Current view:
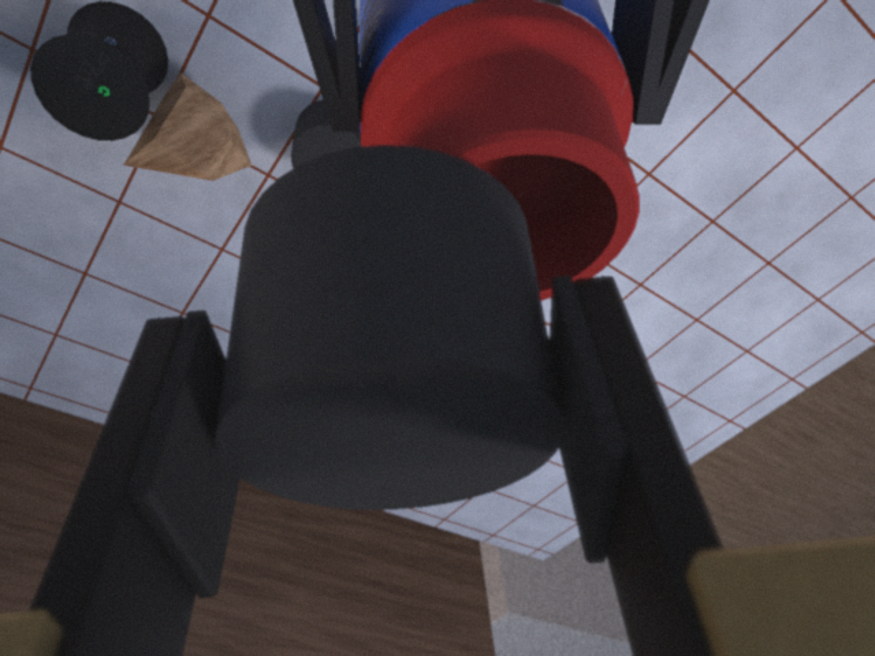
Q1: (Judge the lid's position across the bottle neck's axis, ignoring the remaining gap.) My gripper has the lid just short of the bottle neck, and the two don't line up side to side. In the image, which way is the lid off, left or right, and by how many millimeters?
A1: Left, 17 mm
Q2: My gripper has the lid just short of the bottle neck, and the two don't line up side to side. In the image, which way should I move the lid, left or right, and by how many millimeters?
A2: Right, 17 mm
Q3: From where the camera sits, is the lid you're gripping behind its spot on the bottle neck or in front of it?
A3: Behind
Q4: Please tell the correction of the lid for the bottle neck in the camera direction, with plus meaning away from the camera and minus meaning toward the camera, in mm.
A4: -1 mm
